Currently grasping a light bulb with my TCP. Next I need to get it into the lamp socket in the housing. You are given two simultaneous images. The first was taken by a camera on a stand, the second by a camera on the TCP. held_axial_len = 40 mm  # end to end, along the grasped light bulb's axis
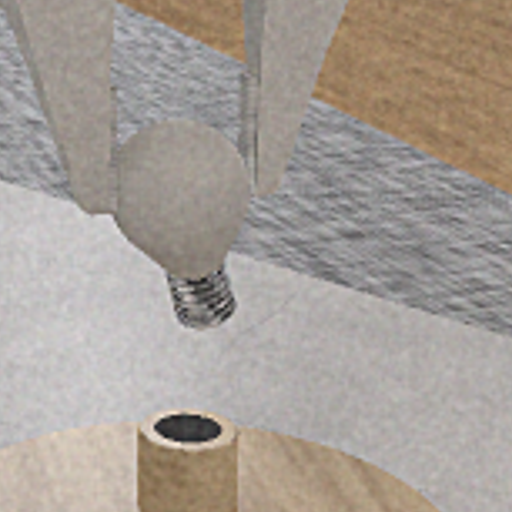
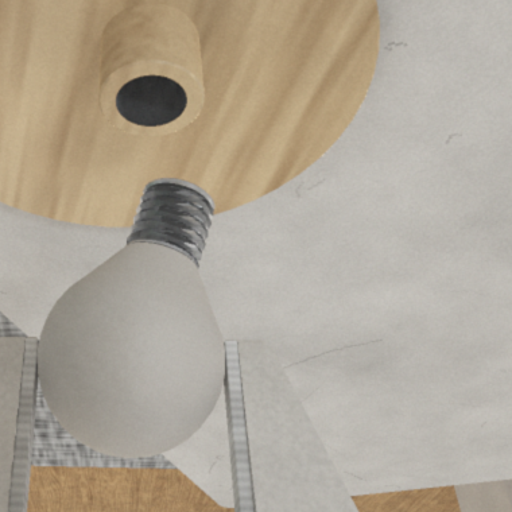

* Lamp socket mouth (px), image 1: (188, 428)
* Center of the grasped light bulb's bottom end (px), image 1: (206, 311)
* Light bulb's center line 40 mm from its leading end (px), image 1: (165, 131)
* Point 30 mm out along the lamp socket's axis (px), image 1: (189, 278)
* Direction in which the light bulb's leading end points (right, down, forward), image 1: [0.25, 0.90, 0.36]
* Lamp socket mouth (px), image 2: (151, 101)
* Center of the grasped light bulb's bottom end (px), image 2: (179, 197)
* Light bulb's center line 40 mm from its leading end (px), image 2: (103, 447)
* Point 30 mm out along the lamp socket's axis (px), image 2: (154, 238)
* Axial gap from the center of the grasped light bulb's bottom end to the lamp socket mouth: 22.6 mm
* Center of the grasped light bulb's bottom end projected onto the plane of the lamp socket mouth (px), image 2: (174, 98)
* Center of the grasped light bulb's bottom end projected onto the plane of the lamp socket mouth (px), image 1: (205, 423)

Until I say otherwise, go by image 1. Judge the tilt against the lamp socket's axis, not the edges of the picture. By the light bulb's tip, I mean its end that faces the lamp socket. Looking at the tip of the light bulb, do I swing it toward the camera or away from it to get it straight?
Toward

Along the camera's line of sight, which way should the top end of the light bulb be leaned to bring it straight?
Away from the camera

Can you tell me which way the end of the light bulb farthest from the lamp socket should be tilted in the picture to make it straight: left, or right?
Right

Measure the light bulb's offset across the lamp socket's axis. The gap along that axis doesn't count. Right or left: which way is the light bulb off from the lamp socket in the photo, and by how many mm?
Right, 3.3 mm

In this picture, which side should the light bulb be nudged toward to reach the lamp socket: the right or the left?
It should be nudged toward the left.

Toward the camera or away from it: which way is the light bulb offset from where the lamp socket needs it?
Away

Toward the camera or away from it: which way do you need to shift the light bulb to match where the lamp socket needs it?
Toward

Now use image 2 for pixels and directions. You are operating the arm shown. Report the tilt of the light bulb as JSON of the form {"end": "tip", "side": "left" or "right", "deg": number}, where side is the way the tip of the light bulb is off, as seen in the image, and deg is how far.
{"end": "tip", "side": "right", "deg": 17}
